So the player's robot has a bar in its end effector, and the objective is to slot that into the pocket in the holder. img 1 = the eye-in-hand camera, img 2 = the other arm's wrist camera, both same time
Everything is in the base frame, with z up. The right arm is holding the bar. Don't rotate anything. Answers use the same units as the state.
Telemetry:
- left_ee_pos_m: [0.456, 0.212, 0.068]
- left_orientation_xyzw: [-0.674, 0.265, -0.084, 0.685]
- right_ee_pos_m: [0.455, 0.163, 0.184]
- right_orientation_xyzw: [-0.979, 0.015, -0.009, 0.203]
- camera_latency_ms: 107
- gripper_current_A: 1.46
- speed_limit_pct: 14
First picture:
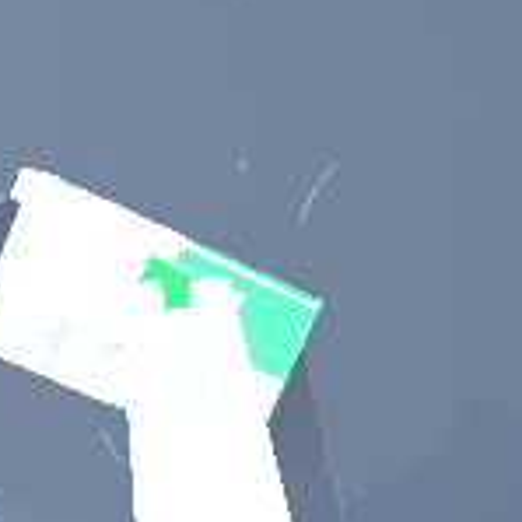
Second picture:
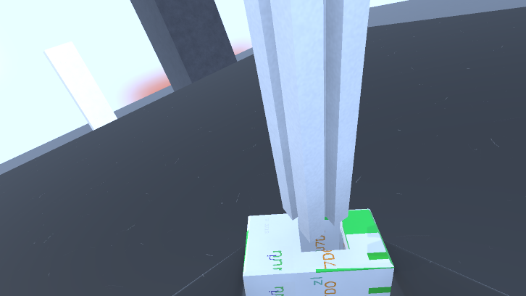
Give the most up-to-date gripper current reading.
1.46 A
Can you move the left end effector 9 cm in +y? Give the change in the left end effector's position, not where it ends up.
[0.000, 0.090, 0.000]
